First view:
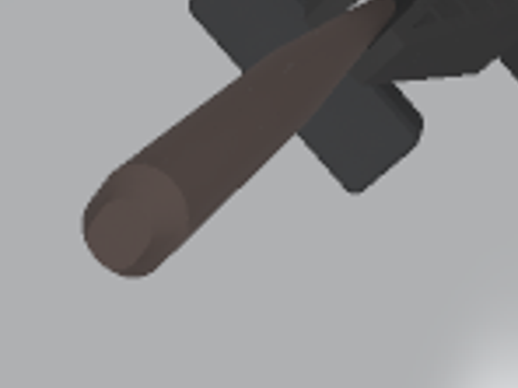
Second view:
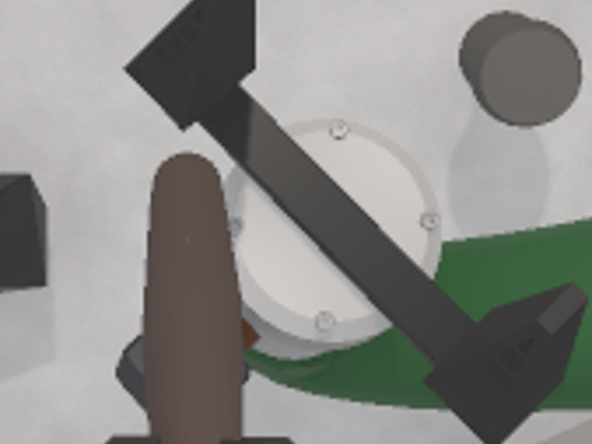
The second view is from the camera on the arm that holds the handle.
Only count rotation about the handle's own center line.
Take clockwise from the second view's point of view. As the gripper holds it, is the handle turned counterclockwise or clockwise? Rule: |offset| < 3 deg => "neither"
Clockwise
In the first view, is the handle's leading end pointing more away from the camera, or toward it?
Toward
